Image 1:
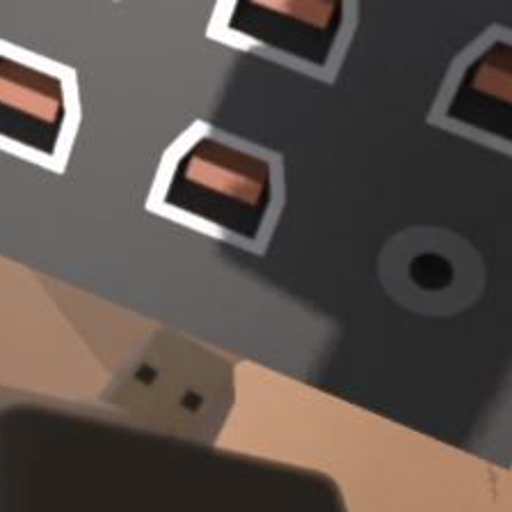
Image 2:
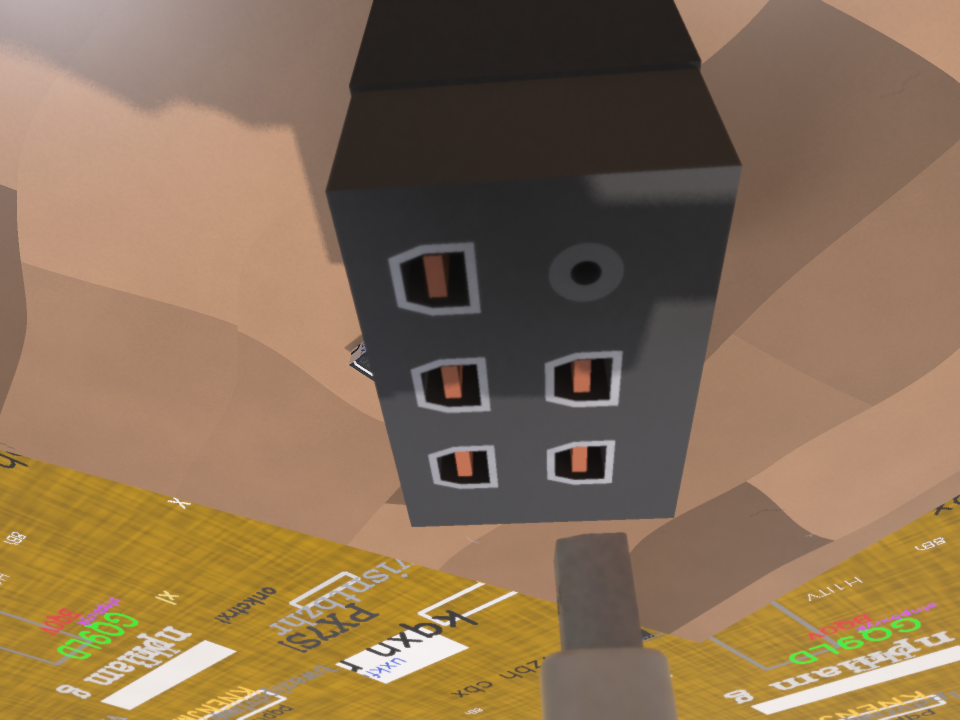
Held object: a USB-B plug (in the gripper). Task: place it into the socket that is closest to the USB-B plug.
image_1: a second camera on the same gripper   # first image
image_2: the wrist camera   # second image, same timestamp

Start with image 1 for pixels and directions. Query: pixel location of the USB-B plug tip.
(183, 378)

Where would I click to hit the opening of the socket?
(221, 185)

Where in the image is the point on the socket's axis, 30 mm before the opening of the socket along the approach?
(125, 398)

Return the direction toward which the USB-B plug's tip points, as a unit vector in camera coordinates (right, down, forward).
[0.43, -0.40, 0.81]

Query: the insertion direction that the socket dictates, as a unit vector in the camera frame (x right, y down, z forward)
[0.30, -0.44, 0.85]

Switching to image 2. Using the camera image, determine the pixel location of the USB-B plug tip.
(588, 547)

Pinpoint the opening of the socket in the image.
(582, 380)

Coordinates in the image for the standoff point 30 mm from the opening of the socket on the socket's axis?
(606, 579)

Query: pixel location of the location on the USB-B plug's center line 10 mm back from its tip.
(599, 641)

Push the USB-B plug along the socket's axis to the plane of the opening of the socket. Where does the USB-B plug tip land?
(568, 364)

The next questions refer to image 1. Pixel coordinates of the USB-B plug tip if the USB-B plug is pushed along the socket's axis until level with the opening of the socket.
(264, 182)

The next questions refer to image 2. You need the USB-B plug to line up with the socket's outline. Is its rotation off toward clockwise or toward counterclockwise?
It's off toward clockwise.

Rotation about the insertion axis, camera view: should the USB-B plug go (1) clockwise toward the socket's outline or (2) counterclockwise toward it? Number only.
2

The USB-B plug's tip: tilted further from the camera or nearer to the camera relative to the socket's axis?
Nearer

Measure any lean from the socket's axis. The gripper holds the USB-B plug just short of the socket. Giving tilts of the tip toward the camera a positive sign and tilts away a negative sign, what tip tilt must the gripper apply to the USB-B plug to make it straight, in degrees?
-8.0°

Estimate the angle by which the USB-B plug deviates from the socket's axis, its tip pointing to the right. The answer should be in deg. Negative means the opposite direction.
-0.5

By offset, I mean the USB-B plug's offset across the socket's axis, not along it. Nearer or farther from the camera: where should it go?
farther

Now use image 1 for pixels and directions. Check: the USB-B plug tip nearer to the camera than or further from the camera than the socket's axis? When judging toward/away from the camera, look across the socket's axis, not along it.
Nearer

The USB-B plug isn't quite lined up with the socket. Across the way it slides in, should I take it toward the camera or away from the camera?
away

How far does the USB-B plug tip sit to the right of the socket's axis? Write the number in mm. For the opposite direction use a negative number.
+3.2

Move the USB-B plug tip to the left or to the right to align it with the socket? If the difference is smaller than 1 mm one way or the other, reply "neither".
Left
